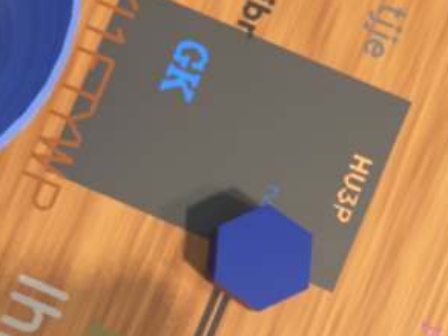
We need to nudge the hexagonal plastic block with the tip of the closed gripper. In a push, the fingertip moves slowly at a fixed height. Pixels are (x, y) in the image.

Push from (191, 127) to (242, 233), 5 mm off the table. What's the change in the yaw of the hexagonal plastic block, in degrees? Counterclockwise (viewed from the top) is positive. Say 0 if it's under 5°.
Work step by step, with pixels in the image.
In the image, it goes mostly down.
The center of mass is at (257, 258).
The push's line passes through the center of mass.
Pushing down, through the center of mass, slides it with almost no turn.
Answer: 0
